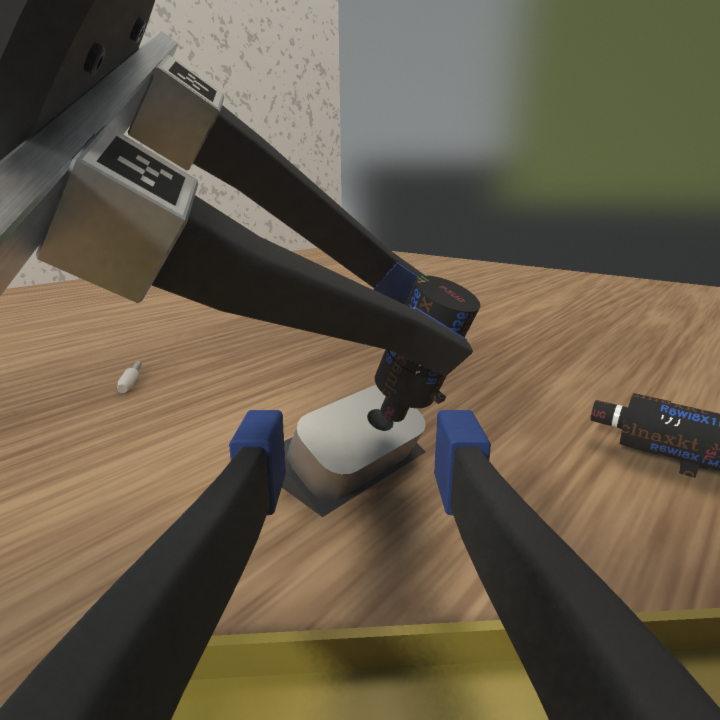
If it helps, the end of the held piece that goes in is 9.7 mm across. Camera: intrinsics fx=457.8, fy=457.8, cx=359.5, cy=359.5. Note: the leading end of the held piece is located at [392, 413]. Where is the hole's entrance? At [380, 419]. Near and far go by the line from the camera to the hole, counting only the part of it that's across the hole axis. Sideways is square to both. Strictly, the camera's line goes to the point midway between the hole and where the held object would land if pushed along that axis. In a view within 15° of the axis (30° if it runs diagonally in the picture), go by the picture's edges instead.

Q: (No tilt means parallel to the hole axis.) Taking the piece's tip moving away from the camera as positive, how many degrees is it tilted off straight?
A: -5°
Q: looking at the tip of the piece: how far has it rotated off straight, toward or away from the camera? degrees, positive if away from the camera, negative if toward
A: -5°
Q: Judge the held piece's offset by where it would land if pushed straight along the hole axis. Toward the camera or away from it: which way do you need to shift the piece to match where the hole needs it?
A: Away
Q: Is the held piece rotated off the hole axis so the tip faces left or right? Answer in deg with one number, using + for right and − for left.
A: 3
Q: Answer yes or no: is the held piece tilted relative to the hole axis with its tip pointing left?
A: no
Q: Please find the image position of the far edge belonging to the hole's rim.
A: [384, 411]
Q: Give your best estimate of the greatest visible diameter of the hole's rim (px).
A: 27
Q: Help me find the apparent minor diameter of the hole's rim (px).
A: 19
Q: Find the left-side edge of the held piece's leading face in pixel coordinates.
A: [381, 407]
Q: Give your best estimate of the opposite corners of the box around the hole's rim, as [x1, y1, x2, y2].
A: [367, 409, 393, 430]
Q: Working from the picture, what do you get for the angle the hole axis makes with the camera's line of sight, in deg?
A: 47
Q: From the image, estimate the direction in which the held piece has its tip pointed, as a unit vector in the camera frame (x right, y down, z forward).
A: [-0.30, 0.79, 0.54]
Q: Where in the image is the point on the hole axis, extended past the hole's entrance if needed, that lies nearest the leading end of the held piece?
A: [389, 401]
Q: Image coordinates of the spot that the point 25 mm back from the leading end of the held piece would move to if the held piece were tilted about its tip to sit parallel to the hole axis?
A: [418, 364]
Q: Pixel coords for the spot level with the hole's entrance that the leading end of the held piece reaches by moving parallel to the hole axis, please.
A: [382, 431]
